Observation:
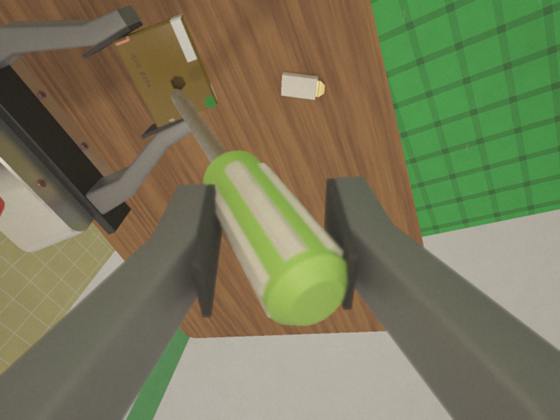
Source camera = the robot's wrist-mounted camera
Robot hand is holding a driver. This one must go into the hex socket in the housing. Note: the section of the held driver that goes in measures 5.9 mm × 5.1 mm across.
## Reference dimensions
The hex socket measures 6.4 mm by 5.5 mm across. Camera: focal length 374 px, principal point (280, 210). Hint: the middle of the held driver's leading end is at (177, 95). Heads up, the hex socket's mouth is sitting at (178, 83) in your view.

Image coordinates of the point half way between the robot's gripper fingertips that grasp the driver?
(272, 205)
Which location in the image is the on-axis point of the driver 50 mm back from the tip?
(209, 143)
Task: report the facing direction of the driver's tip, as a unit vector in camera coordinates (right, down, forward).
[-0.41, -0.53, 0.74]
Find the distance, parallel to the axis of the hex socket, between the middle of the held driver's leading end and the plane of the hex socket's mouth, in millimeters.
Unclear from nearly end-on: probably 10 to 29 mm. A look from the side would help.
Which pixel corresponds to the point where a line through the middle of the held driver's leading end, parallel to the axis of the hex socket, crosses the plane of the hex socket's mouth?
(178, 88)
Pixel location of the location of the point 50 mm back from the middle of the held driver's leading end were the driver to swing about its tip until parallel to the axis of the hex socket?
(171, 135)
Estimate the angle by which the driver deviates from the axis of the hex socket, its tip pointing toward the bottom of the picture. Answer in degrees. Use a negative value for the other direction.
-4
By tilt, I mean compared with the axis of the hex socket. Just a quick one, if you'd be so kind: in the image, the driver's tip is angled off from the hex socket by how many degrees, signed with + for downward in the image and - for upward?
-4°
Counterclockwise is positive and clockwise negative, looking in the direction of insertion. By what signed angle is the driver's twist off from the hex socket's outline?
-11°
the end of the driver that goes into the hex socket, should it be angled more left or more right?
right
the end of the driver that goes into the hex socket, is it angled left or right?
left
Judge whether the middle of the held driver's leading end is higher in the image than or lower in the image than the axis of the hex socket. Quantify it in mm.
Lower, 2.3 mm
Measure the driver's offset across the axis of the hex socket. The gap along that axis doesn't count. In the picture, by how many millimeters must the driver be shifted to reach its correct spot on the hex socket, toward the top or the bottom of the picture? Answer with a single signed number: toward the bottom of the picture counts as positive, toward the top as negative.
-2.3 mm
